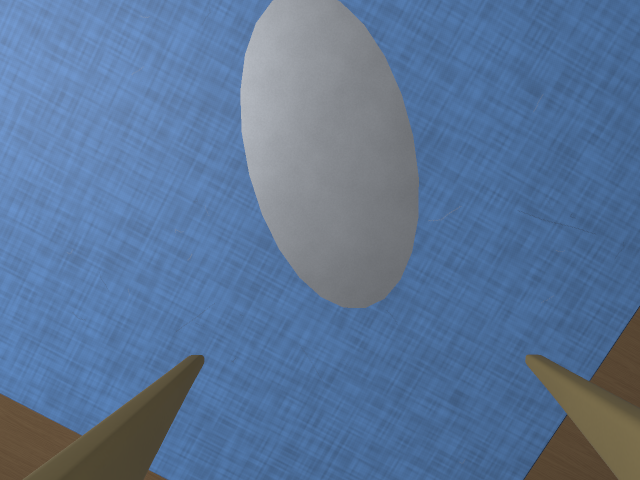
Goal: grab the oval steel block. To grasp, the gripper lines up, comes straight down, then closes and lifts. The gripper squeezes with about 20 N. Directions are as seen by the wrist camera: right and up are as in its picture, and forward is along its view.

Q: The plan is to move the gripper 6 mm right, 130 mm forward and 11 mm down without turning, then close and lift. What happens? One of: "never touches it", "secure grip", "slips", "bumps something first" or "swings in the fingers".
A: never touches it

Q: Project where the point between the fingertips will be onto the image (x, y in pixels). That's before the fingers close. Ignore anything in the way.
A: (355, 325)

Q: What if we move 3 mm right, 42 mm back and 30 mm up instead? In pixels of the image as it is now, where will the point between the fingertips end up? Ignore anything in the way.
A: (392, 272)

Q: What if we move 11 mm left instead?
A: (327, 359)

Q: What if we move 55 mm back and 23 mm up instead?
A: (387, 309)
